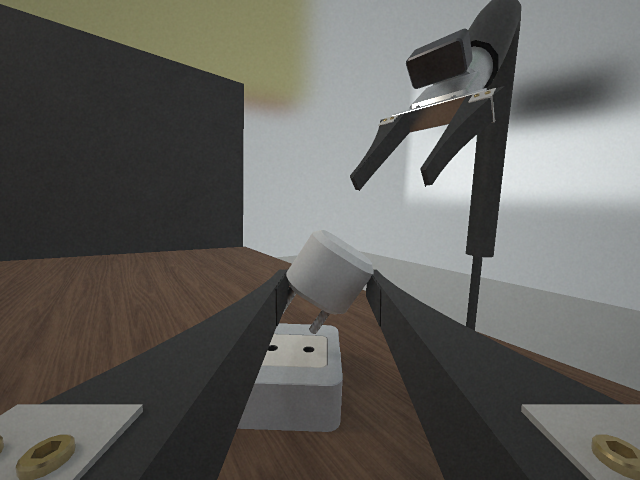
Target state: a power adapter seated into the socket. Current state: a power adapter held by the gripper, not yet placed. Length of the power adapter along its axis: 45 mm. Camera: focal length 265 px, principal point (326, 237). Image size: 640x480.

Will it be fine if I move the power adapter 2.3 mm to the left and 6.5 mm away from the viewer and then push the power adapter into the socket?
Not yet. Swing the power adapter's top 30° to the left and 9° away from the viewer, pivoting on its tip. Then make that move, and slide it straight in.

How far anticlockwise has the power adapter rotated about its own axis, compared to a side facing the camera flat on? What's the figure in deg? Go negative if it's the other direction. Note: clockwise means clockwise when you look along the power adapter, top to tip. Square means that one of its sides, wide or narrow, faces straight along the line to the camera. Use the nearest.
10
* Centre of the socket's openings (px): (290, 348)
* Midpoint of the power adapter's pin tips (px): (295, 321)
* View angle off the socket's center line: 61°
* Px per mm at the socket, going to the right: 2.0
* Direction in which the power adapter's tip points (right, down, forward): [-0.54, 0.82, 0.17]
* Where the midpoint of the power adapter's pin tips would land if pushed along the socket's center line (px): (294, 355)
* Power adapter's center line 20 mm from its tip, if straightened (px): (296, 281)
